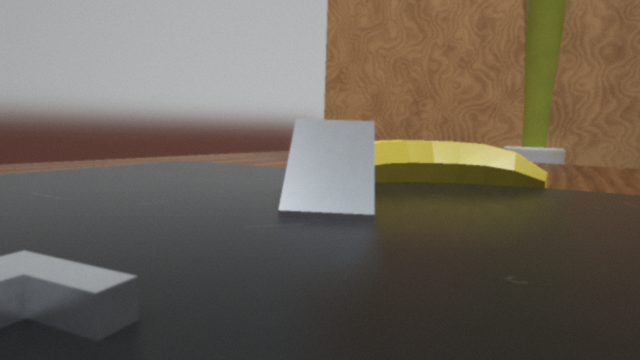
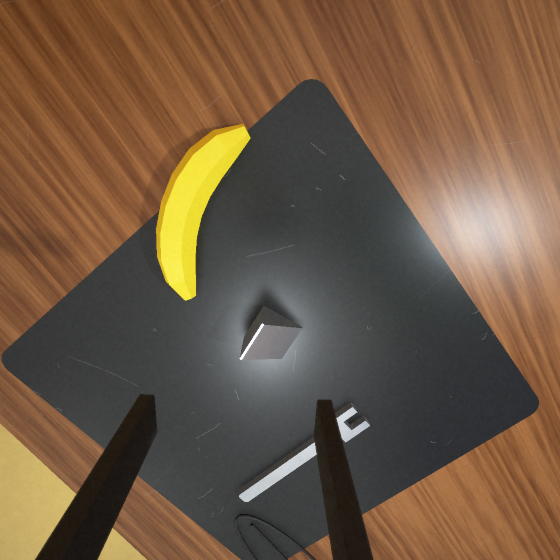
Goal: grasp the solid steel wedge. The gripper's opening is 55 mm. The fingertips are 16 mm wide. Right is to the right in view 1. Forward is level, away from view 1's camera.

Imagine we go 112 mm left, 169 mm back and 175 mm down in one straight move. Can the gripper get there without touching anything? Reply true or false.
true
